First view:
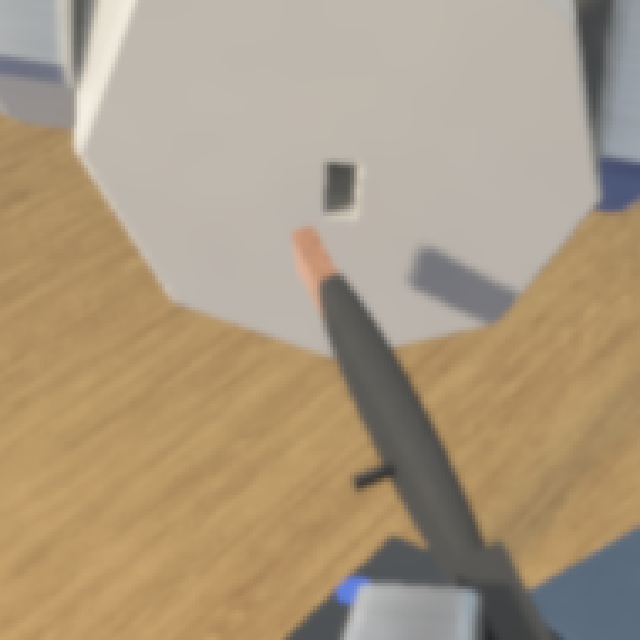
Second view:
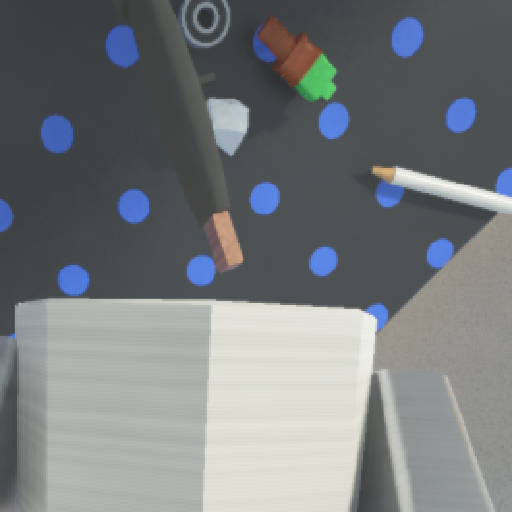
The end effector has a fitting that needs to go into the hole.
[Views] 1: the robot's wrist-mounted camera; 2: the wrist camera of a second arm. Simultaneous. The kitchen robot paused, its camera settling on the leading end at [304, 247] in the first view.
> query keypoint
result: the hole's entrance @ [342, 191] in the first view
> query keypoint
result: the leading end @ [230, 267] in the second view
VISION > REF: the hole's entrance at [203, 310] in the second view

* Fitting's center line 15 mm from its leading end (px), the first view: [400, 433]
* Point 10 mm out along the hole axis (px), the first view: [350, 308]
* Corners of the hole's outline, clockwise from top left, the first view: [327, 163], [360, 166], [355, 218], [324, 215]
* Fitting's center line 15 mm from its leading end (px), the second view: [180, 111]
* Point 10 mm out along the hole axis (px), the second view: [207, 201]
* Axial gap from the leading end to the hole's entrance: 4 mm
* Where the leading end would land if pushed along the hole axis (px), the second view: [228, 312]
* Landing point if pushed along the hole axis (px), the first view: [302, 199]

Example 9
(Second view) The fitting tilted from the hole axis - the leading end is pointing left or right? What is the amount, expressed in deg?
21° right

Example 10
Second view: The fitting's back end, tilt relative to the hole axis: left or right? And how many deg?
21° left

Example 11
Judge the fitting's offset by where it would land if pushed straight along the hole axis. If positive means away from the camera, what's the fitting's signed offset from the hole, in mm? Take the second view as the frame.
+1 mm

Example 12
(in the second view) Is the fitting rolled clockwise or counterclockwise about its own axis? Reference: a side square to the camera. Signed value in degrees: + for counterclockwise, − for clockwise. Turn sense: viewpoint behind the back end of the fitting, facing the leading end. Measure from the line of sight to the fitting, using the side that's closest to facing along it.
19

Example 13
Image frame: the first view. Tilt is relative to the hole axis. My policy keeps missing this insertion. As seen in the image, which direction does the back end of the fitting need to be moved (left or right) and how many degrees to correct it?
Left, 21 degrees

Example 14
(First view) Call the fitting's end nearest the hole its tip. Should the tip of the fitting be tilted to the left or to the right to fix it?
The tip should be tilted to the right.
